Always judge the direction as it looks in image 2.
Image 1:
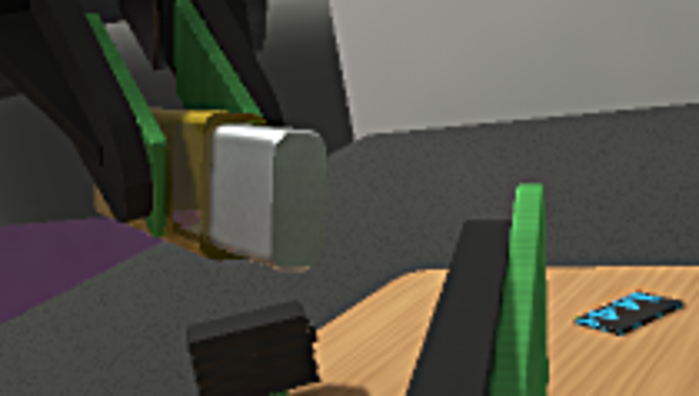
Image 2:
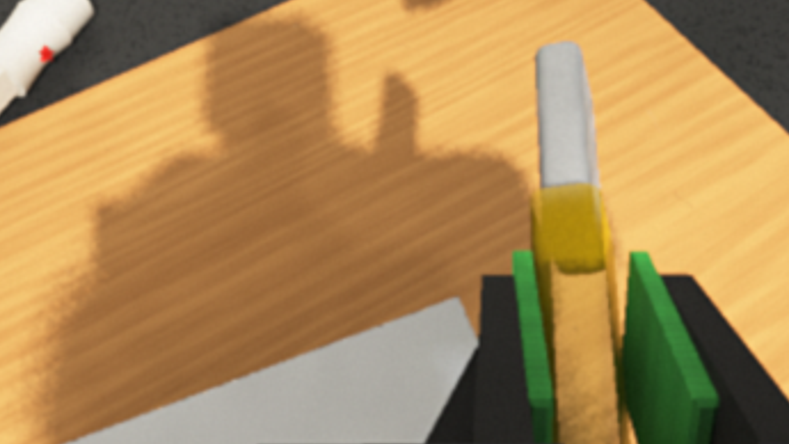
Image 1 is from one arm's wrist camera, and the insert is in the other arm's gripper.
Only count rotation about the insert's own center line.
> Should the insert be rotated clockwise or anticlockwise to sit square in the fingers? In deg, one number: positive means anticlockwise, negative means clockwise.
-14
